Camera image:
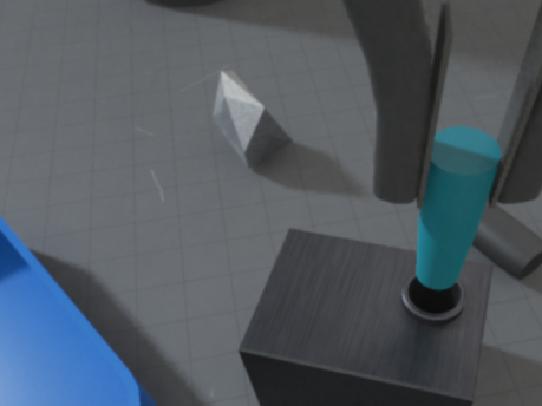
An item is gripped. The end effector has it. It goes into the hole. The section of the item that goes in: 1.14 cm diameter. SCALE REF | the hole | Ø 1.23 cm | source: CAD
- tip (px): [437, 272]
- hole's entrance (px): [434, 292]
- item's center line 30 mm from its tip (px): [463, 152]
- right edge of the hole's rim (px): [460, 297]
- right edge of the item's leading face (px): [458, 276]
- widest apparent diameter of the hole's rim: 54 px
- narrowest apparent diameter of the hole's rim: 42 px
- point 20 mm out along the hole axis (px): [448, 228]
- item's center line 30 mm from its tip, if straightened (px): [463, 152]
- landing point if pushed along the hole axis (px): [432, 295]
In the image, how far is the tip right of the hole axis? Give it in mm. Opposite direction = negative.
-0.3
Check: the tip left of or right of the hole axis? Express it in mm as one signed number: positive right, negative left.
-0.3
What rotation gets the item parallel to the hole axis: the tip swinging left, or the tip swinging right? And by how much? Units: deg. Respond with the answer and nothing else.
0°
